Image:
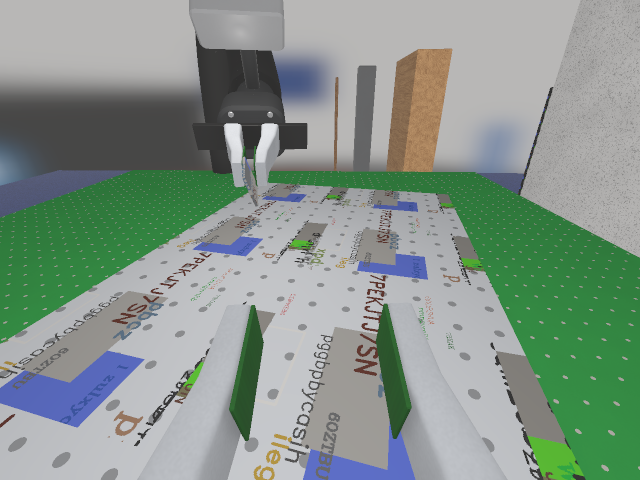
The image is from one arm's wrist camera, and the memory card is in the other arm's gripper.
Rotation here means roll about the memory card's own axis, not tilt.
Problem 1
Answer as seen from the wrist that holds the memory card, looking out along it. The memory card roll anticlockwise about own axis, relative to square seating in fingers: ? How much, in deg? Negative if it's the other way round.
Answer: -16
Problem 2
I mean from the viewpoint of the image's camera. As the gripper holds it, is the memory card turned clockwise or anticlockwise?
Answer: Anticlockwise
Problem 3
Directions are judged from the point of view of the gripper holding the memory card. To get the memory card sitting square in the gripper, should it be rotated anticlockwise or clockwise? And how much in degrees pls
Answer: 16° anticlockwise
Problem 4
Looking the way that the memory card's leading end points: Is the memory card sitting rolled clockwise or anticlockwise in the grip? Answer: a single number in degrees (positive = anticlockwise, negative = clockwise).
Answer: -16
